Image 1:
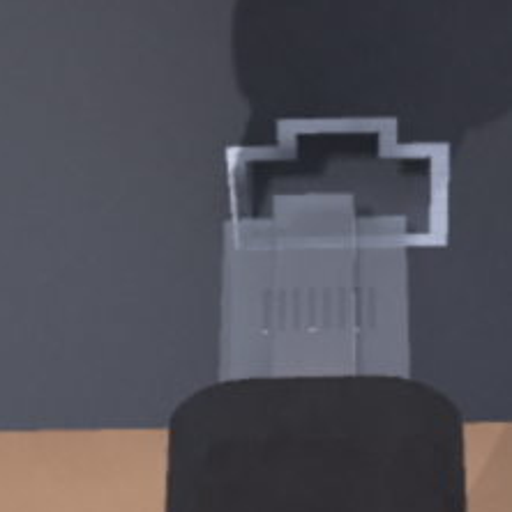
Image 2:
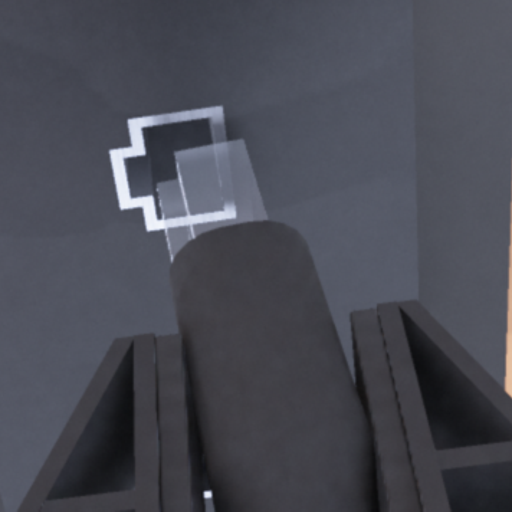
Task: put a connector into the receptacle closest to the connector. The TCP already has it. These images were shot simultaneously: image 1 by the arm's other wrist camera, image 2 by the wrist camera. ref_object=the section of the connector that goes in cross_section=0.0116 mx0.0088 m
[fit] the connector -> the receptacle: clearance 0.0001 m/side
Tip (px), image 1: [317, 249]
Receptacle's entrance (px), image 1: [339, 197]
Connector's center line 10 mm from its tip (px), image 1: [316, 370]
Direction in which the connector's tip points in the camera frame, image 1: [-0.01, -0.86, 0.52]
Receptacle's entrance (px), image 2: [183, 169]
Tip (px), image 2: [215, 190]
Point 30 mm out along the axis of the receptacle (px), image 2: [216, 403]
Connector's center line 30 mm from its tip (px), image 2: [278, 426]
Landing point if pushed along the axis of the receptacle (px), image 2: [213, 177]
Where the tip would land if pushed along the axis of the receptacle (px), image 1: [317, 228]
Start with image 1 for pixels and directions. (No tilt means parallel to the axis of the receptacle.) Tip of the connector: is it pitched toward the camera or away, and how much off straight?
Toward, 3°
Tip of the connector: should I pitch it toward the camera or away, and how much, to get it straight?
Away, 3°
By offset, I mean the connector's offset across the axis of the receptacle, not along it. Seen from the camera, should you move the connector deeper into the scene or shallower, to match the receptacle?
Shallower
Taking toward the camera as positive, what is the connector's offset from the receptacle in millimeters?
-2.8 mm
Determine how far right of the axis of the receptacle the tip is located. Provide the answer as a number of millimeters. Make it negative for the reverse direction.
-1.5
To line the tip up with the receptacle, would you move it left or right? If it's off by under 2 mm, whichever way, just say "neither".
neither
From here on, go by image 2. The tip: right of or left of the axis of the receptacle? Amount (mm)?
Right, 2.8 mm
